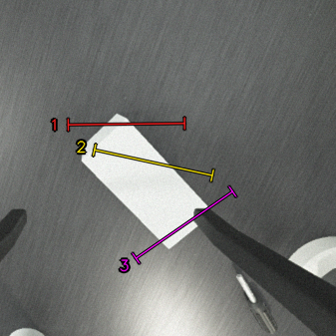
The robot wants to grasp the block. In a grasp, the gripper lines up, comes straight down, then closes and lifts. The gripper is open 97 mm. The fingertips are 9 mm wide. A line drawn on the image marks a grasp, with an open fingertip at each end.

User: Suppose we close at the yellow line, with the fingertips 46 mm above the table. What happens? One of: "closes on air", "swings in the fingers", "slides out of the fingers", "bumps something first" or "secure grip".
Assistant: bumps something first
